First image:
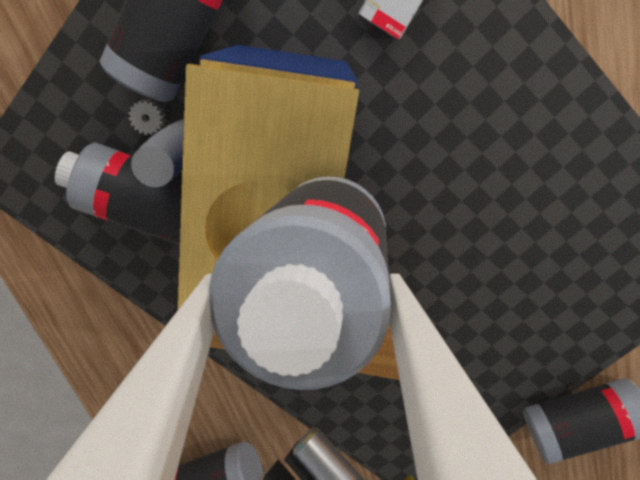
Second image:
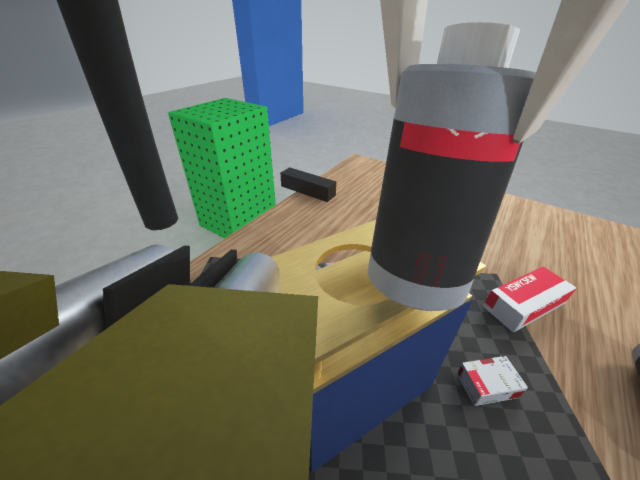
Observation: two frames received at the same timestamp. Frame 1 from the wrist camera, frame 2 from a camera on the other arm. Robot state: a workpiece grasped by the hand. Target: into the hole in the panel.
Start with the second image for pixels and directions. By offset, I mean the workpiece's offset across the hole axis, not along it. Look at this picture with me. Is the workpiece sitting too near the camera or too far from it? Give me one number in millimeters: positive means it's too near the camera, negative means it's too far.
+12.4 mm
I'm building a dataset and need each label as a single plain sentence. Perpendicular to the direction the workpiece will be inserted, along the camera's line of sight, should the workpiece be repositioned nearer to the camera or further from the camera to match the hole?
It should be repositioned further from the camera.
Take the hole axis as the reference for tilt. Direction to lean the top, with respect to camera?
Toward the camera.
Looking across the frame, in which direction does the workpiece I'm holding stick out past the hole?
To the right.
